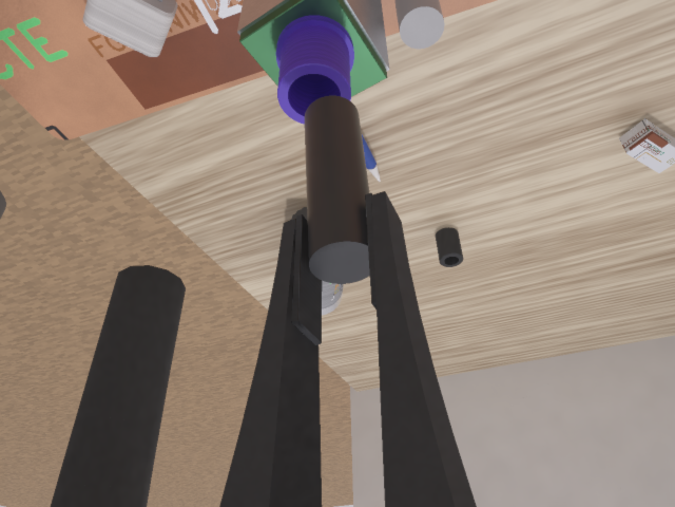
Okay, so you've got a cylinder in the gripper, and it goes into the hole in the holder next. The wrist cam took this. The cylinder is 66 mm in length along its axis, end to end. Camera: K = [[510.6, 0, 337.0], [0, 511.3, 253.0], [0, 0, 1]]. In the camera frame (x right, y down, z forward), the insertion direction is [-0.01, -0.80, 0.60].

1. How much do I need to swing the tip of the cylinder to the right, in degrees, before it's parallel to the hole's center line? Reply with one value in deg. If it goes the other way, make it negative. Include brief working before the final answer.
Tip at [331, 119]
50 mm back along its center line: [340, 222]
If it were straight, that would be at [332, 225]
The difference has a component of 7.7 px to the right
At about 3.29 px/mm, that's 7.7 / 3.29 = 2.3 mm
Its rear end leans asin(2.3 / 50) = 3° that way, so its tip points to the left
Final answer: 3
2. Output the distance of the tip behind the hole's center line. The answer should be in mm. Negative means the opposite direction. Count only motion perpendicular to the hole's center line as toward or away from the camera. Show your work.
Tip at [331, 119], hole at [314, 97]
Gap along the axis ≈ 13.7 mm
Pushed straight in, it lands at [331, 95]
Its miss has a component of 1.5 px toward the viewer
Scale that way ≈ 2.23 px/mm
Offset = 1.5 / 2.23 = 0.7 mm
Final answer: -0.7
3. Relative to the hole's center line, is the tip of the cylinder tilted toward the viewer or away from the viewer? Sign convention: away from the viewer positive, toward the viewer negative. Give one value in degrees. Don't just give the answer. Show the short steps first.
Tip at [331, 119]
50 mm back along its center line: [340, 222]
If it were straight, that would be at [332, 225]
The difference has a component of 2.9 px toward the viewer
At about 2.12 px/mm, that's 2.9 / 2.12 = 1.4 mm
Its rear end leans asin(1.4 / 50) = 2° that way, so its tip points away from the viewer
Final answer: 2
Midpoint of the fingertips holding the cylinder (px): [342, 217]
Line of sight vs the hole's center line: 36 degrees
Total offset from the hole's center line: 6.5 mm
